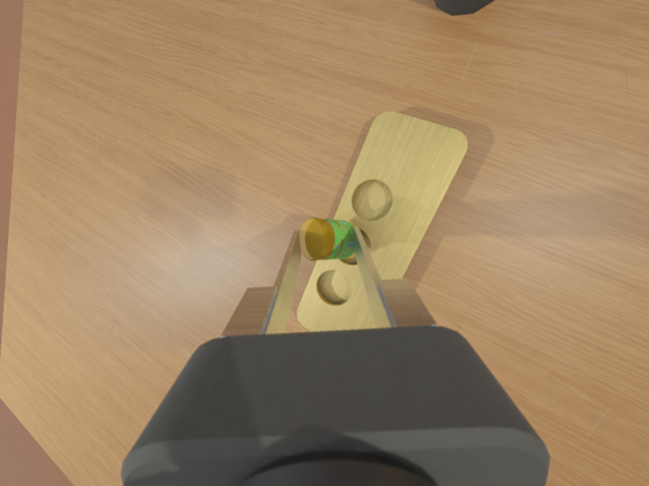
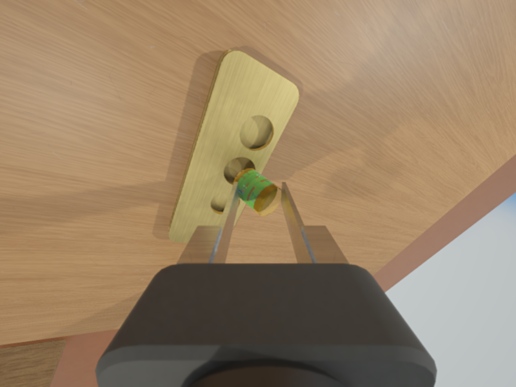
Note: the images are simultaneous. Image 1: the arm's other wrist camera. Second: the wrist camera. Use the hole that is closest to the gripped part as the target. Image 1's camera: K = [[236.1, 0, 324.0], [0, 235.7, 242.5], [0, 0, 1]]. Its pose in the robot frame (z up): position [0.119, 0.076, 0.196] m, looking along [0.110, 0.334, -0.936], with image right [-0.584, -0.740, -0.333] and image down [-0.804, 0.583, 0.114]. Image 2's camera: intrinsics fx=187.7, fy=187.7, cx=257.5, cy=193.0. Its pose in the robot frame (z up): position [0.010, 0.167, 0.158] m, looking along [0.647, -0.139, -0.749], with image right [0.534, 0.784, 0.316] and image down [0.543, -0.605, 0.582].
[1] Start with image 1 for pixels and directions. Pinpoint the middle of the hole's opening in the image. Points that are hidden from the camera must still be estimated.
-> [351, 246]

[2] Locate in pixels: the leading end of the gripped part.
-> [347, 239]

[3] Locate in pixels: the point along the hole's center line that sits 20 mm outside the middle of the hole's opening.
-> [346, 249]

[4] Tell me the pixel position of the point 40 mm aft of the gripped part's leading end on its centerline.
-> [316, 239]

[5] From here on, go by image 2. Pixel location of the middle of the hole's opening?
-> [239, 172]

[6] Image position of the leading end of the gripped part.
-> [243, 180]

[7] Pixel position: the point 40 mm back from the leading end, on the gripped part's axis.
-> [268, 200]

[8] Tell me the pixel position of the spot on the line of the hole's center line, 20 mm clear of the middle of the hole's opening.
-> [244, 181]

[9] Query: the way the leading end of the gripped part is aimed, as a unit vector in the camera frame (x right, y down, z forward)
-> [-0.68, -0.54, 0.50]

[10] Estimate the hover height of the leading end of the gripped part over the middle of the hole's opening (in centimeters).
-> 0.88 cm

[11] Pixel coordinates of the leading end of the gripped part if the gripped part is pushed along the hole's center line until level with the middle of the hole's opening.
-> [241, 177]

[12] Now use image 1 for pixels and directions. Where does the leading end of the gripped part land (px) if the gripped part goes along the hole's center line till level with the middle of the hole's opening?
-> [349, 238]

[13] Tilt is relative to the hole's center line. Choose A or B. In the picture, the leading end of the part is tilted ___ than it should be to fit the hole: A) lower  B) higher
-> A

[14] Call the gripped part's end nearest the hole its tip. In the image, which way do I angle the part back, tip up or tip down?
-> Tip up

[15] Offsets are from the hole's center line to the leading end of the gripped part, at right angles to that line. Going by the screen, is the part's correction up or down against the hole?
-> The correction is down on the screen.

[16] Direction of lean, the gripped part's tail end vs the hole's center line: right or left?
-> left

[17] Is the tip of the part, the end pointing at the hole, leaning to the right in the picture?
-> Yes

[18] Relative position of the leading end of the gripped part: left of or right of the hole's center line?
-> left

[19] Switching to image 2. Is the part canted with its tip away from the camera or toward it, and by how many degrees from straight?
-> Tip toward the camera, 15°

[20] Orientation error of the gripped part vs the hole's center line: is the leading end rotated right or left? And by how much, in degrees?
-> left, 21°

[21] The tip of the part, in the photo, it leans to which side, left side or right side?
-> left
